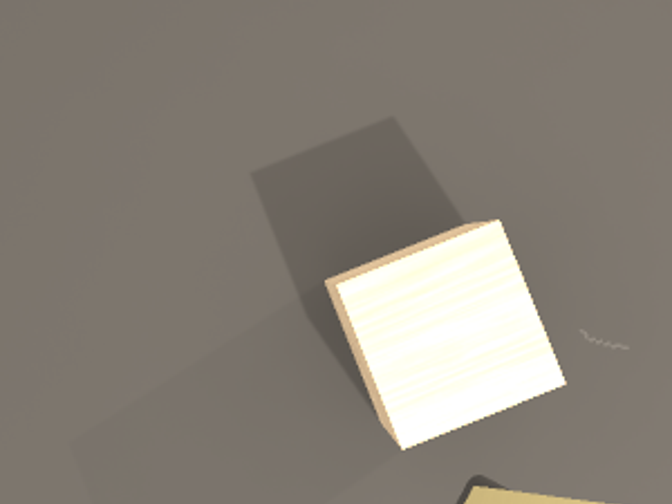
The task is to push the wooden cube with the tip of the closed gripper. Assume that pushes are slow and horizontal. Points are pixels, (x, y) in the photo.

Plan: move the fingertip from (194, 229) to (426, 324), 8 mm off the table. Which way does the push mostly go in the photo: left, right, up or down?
right

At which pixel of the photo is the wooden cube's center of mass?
(436, 328)

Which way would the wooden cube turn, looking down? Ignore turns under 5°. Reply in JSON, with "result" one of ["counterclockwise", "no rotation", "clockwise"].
{"result": "no rotation"}
